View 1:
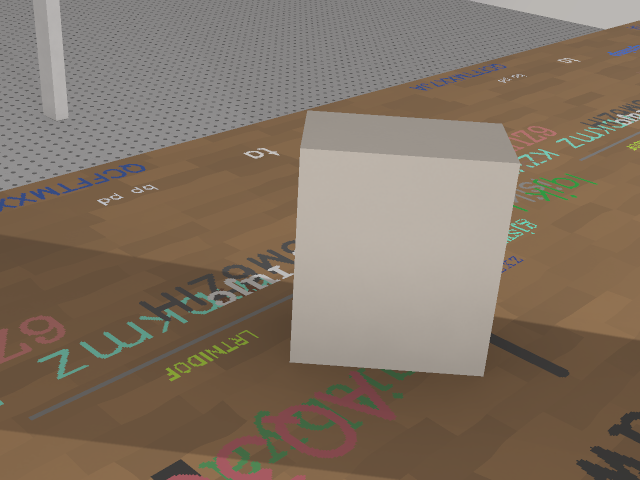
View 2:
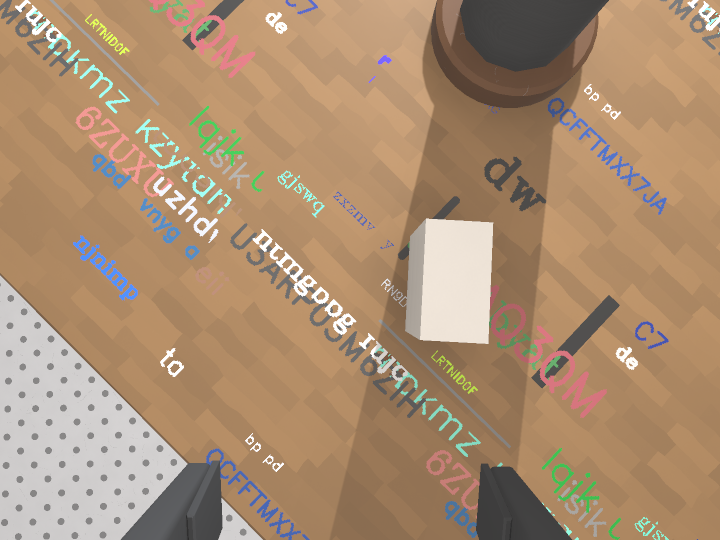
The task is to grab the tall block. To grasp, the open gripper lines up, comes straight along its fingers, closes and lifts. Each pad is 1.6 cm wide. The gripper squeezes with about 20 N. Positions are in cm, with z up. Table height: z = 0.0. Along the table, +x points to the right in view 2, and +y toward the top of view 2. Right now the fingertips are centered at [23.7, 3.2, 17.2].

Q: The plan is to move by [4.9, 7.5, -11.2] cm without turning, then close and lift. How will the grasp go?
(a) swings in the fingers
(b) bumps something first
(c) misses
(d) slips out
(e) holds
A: e

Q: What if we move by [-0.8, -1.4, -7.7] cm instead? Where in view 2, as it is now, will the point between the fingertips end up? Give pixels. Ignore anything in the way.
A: [329, 451]

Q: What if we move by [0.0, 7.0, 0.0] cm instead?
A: [350, 173]
